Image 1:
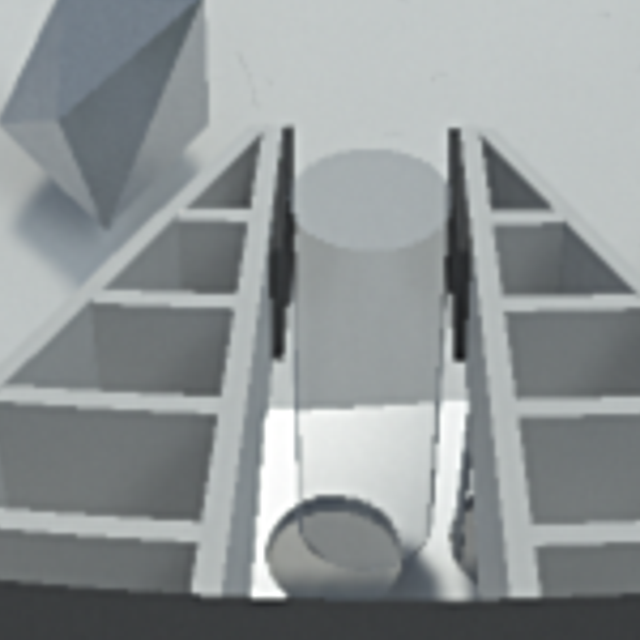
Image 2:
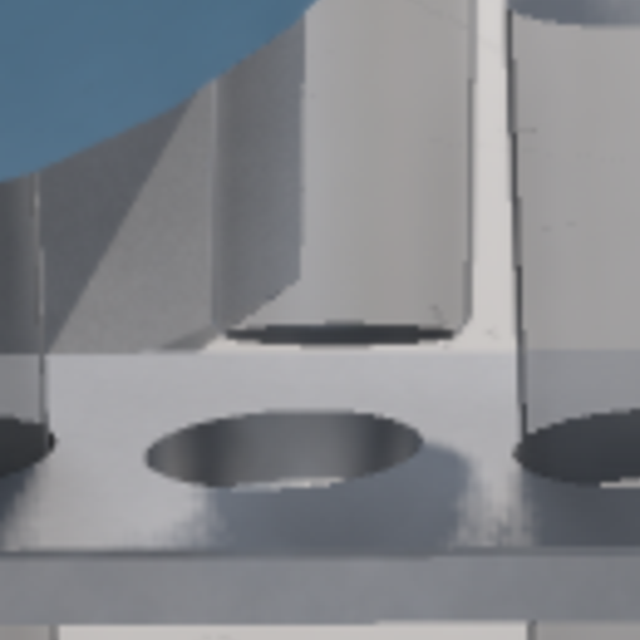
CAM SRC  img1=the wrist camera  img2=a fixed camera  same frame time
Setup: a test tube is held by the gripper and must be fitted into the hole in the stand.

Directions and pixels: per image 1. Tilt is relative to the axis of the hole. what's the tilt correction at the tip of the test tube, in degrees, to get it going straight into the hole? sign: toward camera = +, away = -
-10°
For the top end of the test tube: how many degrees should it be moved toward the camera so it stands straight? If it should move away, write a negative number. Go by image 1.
+10°
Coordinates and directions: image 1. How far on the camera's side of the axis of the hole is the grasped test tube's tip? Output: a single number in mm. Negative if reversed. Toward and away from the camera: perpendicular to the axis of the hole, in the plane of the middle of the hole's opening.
-0.1
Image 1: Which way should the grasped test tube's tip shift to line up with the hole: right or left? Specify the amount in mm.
Left, 3.4 mm
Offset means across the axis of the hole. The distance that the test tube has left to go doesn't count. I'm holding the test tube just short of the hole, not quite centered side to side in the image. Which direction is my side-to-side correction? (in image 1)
Leftward.
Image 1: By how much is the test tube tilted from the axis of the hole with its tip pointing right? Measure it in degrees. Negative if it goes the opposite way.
-1
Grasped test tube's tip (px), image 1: (364, 524)
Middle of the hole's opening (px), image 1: (333, 552)
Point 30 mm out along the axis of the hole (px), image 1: (330, 409)
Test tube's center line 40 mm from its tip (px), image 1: (370, 244)
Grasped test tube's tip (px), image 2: (340, 334)
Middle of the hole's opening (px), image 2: (283, 449)
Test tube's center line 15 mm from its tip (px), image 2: (344, 56)
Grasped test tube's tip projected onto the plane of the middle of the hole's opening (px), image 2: (345, 449)
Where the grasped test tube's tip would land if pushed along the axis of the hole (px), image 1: (364, 551)
